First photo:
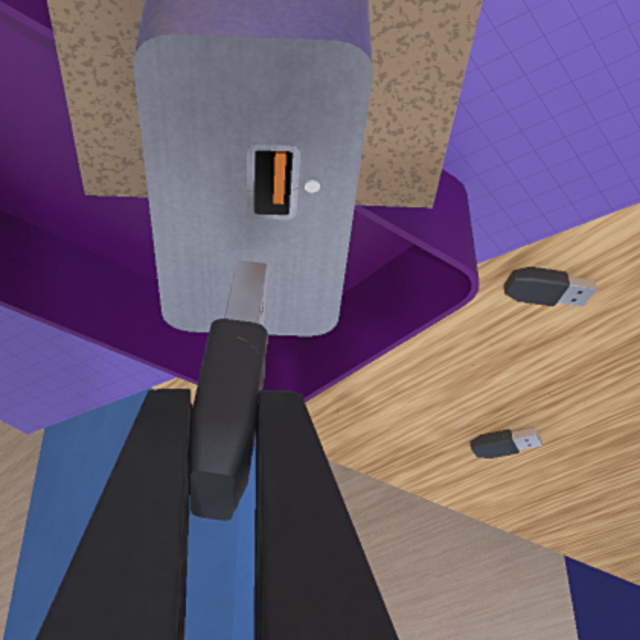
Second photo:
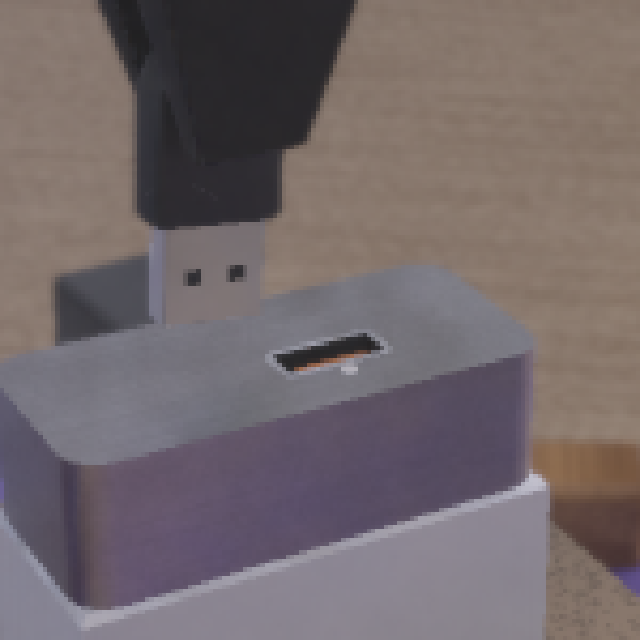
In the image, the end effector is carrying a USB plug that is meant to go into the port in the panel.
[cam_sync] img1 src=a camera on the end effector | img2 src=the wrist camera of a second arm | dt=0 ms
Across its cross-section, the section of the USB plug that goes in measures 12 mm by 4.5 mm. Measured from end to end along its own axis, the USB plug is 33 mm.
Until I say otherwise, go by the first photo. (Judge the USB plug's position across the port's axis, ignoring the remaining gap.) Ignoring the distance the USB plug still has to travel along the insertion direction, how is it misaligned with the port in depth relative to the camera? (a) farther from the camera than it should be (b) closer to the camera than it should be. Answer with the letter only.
a
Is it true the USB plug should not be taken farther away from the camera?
Yes
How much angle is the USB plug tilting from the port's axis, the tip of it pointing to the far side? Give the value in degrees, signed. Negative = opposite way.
5
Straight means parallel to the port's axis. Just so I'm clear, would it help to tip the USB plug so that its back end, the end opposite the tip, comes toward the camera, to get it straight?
No
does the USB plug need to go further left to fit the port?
no
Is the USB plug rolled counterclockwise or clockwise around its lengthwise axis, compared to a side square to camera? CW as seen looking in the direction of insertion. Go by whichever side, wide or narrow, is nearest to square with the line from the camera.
Counterclockwise
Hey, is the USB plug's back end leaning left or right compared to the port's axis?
Left
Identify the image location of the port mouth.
(272, 183)
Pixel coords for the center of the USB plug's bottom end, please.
(250, 289)
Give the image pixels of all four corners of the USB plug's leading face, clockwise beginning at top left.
(236, 258), (268, 262), (264, 319), (233, 315)
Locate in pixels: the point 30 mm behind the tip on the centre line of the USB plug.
(216, 474)
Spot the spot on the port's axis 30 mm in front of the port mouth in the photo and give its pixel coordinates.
(265, 376)
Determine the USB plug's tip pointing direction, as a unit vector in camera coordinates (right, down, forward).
[0.13, -0.72, 0.68]
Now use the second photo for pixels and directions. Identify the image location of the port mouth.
(328, 353)
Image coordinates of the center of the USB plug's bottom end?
(206, 316)
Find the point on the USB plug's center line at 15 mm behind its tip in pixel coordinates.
(208, 190)
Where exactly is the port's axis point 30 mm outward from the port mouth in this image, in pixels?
(326, 118)
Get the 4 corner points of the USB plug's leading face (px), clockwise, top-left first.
(148, 316), (247, 304), (263, 316), (164, 329)
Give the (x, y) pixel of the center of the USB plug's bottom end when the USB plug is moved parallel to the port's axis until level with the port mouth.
(208, 371)
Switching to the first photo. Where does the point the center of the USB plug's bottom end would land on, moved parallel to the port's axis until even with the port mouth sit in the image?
(252, 250)
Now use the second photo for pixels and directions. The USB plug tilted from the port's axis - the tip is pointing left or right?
Left
